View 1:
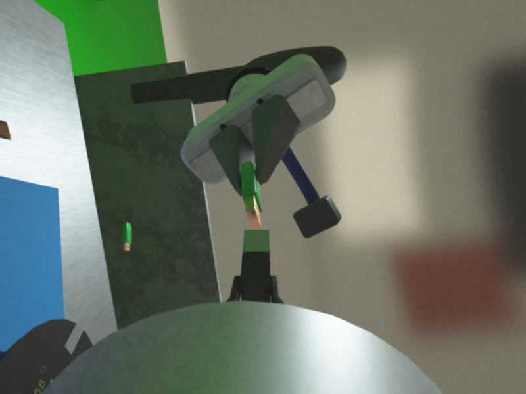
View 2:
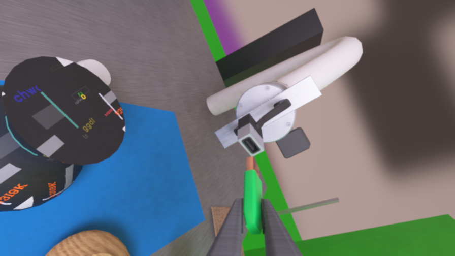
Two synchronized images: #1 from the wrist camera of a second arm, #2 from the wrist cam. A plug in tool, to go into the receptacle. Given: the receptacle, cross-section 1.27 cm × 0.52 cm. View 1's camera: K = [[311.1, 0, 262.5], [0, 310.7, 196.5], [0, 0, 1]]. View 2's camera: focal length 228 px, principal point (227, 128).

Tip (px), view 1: (253, 220)
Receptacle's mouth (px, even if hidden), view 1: (256, 245)
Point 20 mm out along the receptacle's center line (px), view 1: (257, 218)
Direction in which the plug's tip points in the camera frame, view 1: [0.08, 0.60, -0.79]
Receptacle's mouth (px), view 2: (251, 145)
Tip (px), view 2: (252, 162)
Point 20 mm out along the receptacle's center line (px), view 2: (251, 164)
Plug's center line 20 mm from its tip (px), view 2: (253, 187)
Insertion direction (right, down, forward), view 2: [0.06, -0.54, 0.84]
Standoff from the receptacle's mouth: 13 mm
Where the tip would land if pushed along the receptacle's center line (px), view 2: (252, 150)
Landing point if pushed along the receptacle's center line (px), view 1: (252, 238)
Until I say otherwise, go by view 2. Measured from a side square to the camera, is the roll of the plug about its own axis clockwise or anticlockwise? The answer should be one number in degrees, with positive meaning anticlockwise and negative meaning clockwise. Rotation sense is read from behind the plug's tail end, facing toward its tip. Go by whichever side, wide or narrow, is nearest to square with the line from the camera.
19.2
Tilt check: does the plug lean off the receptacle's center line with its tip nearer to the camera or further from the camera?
Nearer
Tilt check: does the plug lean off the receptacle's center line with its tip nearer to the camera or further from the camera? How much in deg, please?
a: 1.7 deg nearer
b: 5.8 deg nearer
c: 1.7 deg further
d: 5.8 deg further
b
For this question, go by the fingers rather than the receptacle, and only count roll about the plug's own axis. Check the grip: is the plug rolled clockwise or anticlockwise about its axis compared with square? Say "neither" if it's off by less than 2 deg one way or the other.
Anticlockwise
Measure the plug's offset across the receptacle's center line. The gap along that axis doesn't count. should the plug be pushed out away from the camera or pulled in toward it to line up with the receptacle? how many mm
pulled in toward the camera, 4 mm
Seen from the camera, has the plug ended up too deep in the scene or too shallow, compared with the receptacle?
Too deep
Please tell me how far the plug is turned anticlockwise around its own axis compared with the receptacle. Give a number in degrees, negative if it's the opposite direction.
-13.3
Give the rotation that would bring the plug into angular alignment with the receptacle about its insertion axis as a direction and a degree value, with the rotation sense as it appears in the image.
anticlockwise 13.3 deg
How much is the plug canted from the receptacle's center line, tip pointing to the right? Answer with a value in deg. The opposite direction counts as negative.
1.8
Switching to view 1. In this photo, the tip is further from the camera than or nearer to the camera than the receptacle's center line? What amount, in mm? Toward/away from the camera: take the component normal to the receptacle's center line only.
Nearer, 4 mm
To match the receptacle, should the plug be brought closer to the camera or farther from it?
Farther
